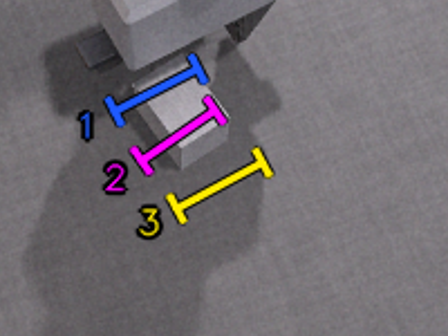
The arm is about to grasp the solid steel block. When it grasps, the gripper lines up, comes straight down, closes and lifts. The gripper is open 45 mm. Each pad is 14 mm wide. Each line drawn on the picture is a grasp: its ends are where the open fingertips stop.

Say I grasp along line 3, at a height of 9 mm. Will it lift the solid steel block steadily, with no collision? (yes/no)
no
